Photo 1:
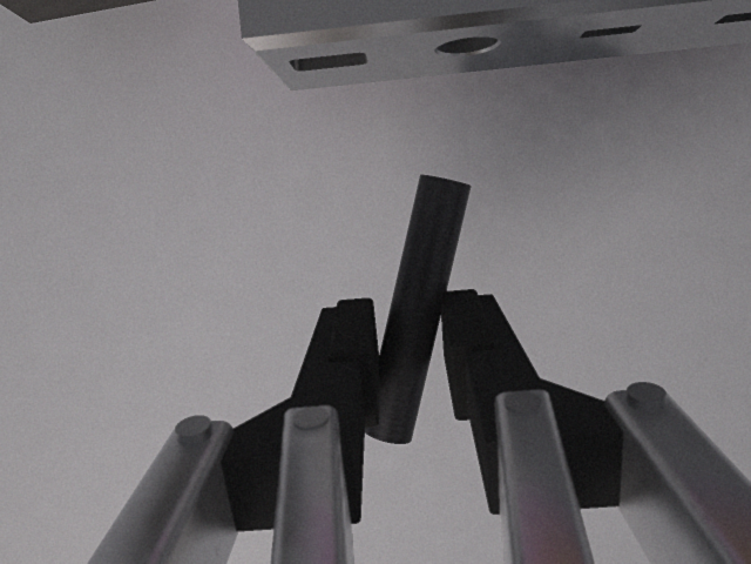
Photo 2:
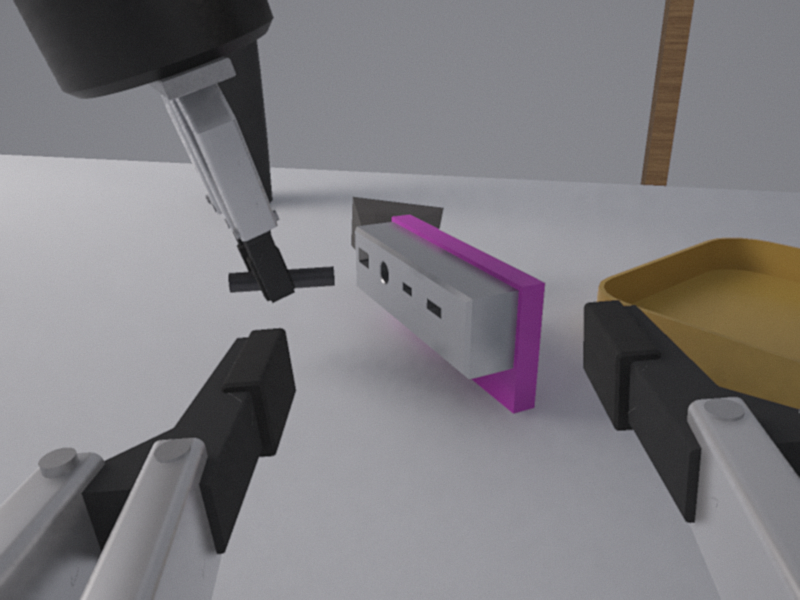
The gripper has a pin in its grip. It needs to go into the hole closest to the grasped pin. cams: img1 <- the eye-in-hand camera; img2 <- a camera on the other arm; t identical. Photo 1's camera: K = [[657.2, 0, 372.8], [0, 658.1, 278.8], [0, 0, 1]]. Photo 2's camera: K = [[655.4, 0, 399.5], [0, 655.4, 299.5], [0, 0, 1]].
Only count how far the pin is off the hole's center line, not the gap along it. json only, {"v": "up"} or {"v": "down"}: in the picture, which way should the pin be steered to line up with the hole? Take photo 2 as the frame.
{"v": "down"}

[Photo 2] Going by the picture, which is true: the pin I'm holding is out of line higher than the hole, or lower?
higher

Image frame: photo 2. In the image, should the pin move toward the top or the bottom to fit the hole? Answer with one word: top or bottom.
bottom

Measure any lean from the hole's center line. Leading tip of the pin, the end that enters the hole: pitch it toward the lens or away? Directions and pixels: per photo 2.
Away

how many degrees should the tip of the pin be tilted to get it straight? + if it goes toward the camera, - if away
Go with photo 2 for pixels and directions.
-16.8°

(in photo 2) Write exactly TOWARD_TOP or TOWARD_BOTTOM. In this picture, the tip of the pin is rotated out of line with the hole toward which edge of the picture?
TOWARD_BOTTOM

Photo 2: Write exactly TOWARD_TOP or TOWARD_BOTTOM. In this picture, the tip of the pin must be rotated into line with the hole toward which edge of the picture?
TOWARD_TOP

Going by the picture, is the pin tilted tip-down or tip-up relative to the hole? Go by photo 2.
tip-down

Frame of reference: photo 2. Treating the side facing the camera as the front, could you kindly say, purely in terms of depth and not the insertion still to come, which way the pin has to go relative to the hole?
Toward the front

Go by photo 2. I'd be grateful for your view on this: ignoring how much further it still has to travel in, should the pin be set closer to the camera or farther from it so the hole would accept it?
closer
